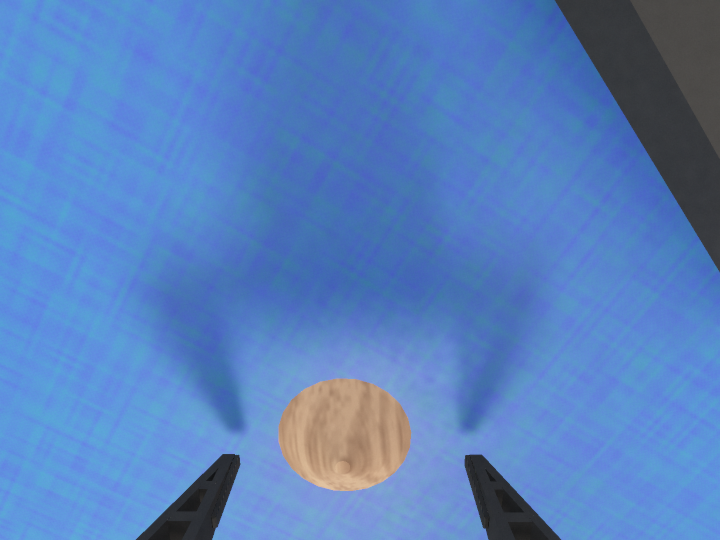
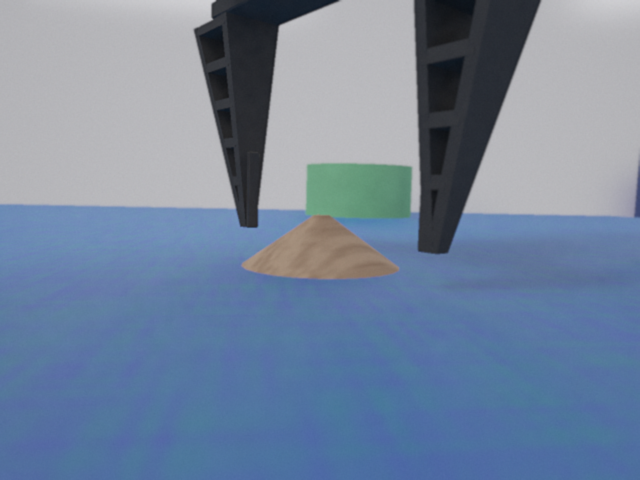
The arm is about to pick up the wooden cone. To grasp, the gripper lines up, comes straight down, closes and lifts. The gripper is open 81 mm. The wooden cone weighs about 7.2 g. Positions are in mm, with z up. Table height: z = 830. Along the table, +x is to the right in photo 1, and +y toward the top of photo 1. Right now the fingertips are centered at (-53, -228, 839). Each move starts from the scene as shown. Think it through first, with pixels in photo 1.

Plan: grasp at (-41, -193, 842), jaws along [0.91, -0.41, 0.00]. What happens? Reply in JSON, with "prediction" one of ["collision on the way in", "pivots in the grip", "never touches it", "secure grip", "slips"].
Open fingertips: (274, 331) and (495, 420)
Their height above the table: 12 mm
Way in: clear.
Between the pads: nothing. They close 26 mm to the side of it.
Answer: {"prediction": "never touches it"}

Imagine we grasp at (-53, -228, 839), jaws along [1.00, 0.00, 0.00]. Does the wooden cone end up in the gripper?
Open fingertips: (240, 459) and (464, 459)
Their height above the table: 9 mm
Way in: clear.
The fingers overlap it by 7 mm from their tips.
They meet a corner or a slope.
That's too steep for friction to hold.
Answer: No.
